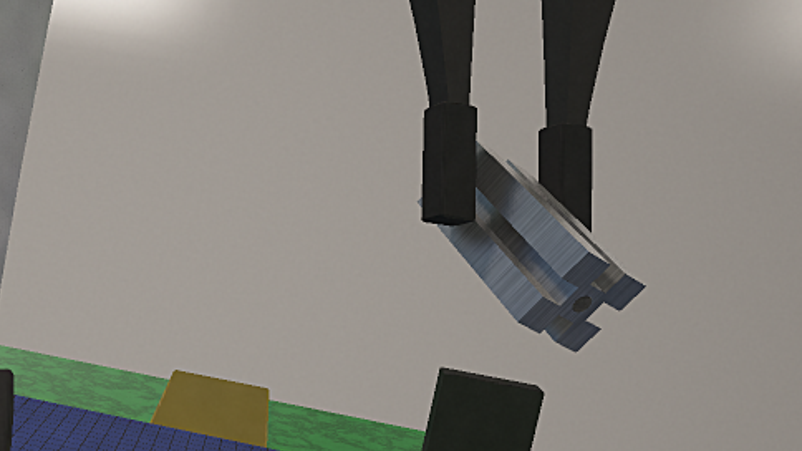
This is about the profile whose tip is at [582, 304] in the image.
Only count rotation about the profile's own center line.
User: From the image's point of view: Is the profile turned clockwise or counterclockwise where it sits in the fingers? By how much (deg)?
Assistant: Clockwise, 18 deg
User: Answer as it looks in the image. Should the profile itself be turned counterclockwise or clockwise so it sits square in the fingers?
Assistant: Counterclockwise
